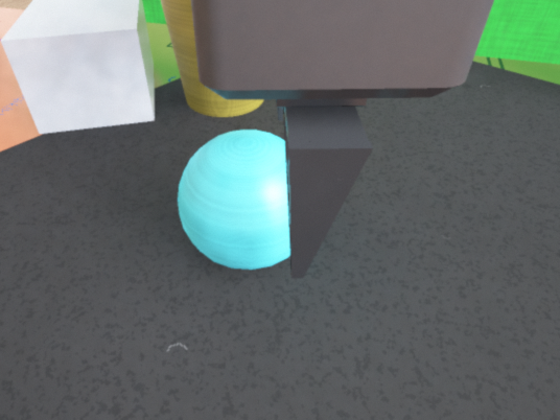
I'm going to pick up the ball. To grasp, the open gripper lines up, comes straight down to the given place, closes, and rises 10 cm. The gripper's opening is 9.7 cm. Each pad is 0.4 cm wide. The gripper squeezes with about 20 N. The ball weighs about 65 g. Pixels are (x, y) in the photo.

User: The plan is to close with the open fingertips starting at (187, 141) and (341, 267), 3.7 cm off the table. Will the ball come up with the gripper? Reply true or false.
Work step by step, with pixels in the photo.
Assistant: Way in: clear.
The fingers overlap it by 2.2 cm from their tips.
Width at the pads: 5.7 cm
Once gripped, the pads press on it about 15° from head-on.
Weight: about 65 g
Center of mass: (247, 198), 0.2 cm horizontally from the middle of where it's gripped
The pads can hold that.
Answer: true
